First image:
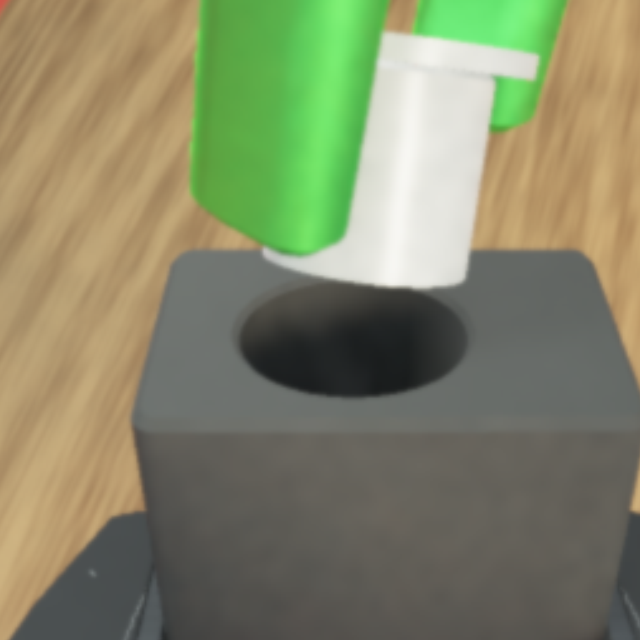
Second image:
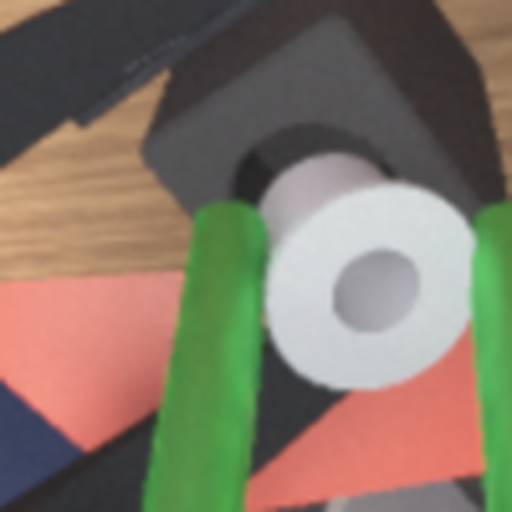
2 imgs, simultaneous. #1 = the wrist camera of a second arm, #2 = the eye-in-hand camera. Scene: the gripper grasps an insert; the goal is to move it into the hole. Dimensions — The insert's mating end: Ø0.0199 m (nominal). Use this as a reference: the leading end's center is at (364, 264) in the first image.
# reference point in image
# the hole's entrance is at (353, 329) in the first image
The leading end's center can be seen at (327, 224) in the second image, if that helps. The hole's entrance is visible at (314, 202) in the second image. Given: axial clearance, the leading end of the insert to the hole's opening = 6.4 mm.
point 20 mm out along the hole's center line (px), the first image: (353, 133)
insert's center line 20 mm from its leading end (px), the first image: (390, 44)
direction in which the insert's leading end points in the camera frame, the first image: [-0.12, 0.92, 0.38]
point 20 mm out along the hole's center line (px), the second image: (308, 277)
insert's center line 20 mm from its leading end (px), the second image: (375, 289)
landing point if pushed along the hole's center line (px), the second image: (329, 202)
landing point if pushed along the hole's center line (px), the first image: (364, 321)

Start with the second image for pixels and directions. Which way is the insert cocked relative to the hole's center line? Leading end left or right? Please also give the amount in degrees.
left, 18 deg

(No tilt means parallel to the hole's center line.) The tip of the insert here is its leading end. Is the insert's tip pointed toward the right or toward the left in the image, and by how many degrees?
Toward the left, 18°

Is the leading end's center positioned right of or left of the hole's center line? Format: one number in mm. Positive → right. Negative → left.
2.0

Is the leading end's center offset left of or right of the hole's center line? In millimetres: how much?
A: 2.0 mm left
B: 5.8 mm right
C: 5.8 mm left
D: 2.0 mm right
D

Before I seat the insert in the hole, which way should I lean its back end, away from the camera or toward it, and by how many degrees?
Away from the camera, by 6 degrees.

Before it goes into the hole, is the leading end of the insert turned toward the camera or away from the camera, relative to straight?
away

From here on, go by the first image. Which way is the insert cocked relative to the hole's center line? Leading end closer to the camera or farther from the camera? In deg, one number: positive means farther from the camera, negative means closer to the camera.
-18

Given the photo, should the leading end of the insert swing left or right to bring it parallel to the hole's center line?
right

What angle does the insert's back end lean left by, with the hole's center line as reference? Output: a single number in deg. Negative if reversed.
-7
